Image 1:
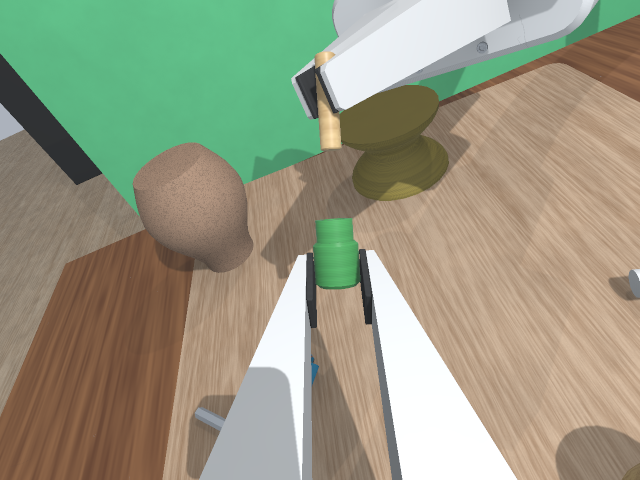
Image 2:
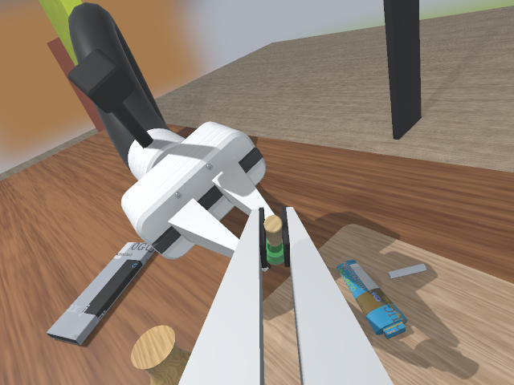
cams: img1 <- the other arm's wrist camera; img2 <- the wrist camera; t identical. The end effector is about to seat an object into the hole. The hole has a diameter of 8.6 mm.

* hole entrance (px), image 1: (333, 219)
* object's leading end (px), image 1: (331, 150)
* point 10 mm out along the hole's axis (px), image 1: (331, 191)
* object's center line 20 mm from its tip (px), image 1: (327, 91)
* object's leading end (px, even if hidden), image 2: (274, 239)
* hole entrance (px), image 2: (274, 245)
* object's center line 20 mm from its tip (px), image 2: (273, 230)
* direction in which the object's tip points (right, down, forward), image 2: [0.07, 0.33, 0.94]
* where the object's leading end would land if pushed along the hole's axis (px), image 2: (275, 247)
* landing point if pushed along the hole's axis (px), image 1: (335, 219)
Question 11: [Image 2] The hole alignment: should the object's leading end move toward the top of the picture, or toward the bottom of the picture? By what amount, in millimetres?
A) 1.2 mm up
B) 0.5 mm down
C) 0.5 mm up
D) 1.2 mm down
A
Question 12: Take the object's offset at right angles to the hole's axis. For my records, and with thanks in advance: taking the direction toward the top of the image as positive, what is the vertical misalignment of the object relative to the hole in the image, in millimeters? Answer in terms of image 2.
-1.2 mm
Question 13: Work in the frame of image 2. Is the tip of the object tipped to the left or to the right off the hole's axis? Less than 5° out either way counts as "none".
none
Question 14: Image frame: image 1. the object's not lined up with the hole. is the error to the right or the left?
to the right
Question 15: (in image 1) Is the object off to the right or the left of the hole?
It's off to the right.
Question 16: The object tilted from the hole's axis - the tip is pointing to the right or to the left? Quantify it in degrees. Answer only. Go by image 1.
0°
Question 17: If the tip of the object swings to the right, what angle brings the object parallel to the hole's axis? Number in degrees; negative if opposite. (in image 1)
0
